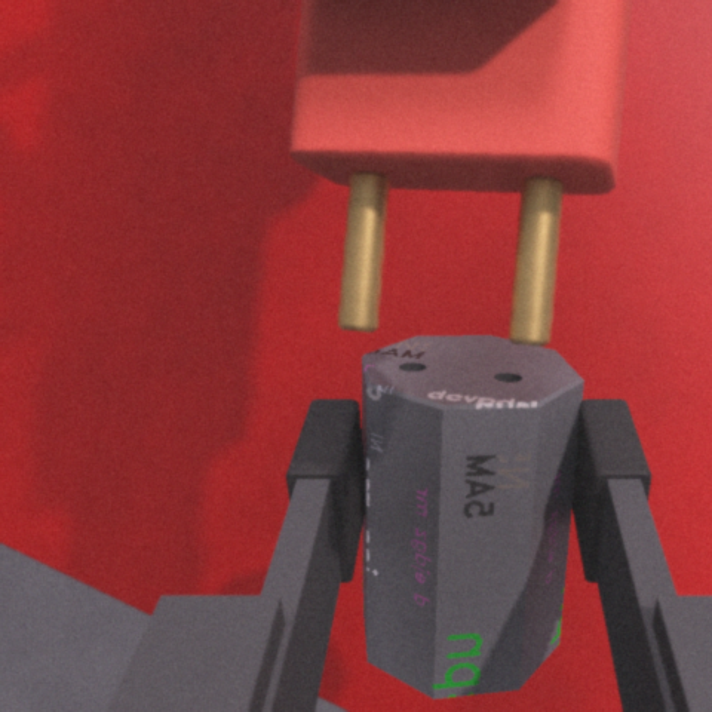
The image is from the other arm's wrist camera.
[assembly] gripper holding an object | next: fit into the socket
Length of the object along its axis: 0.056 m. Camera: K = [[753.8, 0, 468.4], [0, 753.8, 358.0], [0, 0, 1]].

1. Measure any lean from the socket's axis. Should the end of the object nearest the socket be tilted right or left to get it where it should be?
right
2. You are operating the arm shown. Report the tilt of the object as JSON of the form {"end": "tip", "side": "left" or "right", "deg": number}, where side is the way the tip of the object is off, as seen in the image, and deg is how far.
{"end": "tip", "side": "left", "deg": 3}
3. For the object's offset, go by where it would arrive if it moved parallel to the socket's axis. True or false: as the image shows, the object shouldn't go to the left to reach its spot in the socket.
True
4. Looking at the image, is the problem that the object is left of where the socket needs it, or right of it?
It's left of it.
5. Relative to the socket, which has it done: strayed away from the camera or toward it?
toward
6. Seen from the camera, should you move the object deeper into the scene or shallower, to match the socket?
Deeper
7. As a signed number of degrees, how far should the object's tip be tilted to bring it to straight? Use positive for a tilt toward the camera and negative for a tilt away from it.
-18°
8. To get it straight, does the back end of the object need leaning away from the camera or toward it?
Toward the camera
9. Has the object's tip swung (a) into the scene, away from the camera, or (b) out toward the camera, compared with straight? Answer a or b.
b
